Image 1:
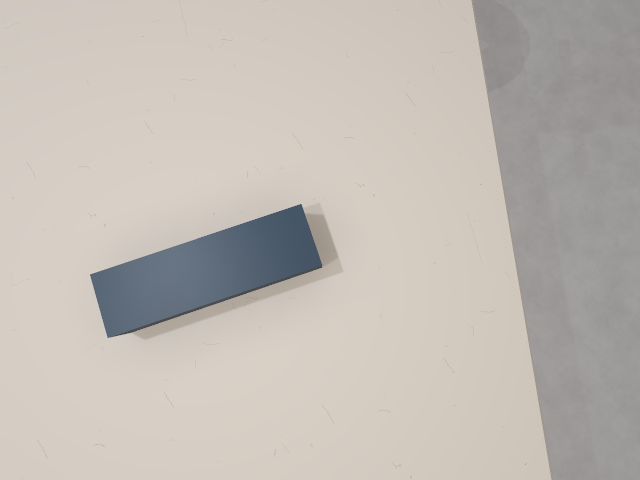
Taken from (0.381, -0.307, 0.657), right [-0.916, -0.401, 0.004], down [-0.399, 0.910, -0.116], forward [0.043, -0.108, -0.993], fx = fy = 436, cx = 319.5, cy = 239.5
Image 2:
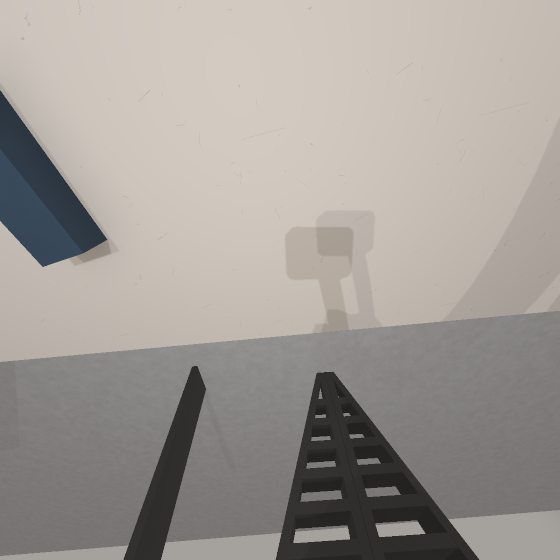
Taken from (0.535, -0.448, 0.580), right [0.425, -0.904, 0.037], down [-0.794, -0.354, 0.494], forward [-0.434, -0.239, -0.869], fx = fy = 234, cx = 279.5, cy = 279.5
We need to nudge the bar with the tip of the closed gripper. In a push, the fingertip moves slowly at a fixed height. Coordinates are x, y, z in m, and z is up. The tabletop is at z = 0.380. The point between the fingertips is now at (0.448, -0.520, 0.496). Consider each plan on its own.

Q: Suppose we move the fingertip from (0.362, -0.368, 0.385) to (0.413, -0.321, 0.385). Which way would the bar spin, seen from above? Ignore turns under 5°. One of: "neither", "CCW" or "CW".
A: neither

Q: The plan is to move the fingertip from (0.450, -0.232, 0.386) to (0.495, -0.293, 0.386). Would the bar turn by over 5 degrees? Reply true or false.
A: true

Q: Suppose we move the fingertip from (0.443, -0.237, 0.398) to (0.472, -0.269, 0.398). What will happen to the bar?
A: It slides, and turns clockwise by about 25° (seen from above).

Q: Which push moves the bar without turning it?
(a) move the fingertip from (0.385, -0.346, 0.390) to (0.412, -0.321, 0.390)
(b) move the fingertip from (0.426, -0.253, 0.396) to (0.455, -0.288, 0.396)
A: (a)

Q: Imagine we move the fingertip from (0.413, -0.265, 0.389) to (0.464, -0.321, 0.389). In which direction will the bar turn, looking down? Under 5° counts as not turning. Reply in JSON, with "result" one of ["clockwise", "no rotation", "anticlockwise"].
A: {"result": "anticlockwise"}

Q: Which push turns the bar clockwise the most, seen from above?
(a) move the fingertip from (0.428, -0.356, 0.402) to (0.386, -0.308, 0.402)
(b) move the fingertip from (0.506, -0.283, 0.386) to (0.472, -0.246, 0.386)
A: (a)

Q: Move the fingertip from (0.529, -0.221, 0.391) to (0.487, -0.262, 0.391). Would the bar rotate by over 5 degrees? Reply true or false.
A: false

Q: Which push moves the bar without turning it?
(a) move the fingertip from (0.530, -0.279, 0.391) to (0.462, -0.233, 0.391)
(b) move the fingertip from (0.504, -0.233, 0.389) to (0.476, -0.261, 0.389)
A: (b)
